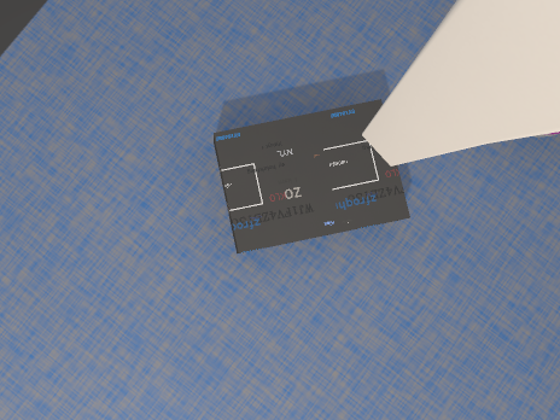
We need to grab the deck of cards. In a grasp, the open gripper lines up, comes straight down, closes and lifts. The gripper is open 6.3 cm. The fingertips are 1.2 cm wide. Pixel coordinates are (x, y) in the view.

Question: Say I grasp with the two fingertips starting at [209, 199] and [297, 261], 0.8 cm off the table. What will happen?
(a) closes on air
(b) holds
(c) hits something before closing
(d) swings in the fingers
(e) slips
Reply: e
